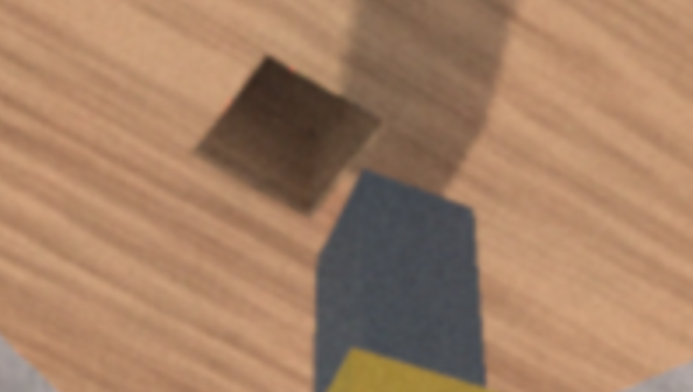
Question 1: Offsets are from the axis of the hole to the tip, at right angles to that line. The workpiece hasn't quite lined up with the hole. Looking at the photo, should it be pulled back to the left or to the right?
It should be pulled back to the left.

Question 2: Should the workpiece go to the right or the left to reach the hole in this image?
The left

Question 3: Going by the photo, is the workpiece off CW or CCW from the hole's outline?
It's off 11° CCW.

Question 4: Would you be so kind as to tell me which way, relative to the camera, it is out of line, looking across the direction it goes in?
Away from the camera

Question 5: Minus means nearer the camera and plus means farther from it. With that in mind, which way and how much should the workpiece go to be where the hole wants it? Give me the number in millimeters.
-4.3 mm

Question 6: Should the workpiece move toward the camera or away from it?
toward
